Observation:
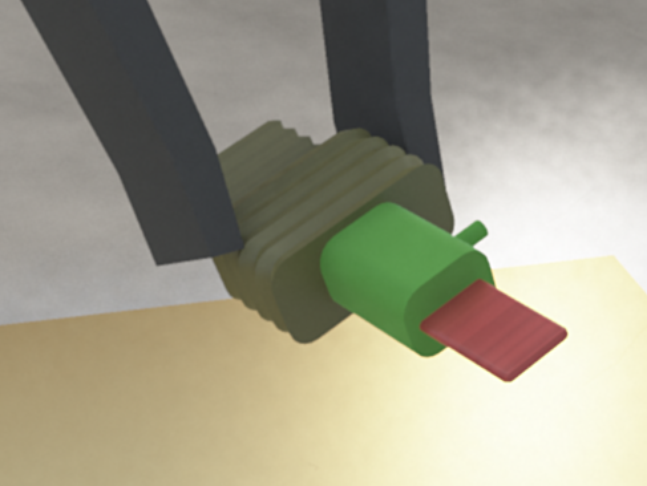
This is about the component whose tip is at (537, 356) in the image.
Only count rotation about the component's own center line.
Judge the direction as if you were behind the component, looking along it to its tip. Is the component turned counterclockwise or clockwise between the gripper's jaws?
clockwise
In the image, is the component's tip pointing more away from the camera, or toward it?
toward
